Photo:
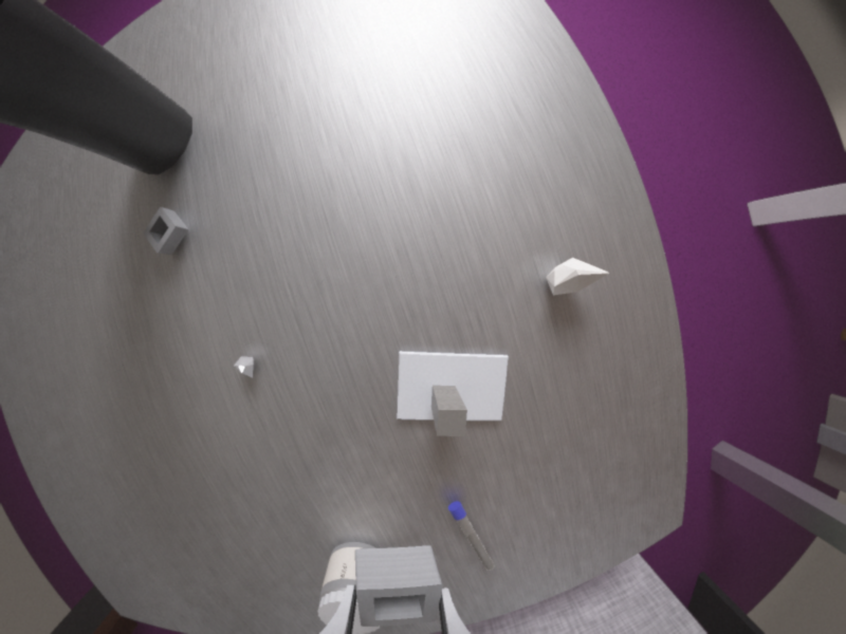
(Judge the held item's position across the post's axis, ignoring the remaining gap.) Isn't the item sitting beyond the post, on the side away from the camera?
Yes
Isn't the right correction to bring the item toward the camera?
Yes
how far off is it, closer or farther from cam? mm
farther, 26 mm
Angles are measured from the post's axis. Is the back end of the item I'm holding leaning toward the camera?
No.
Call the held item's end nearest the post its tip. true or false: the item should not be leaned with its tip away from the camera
false
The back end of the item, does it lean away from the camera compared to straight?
Yes
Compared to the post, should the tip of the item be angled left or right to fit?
Right.
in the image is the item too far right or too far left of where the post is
too far left
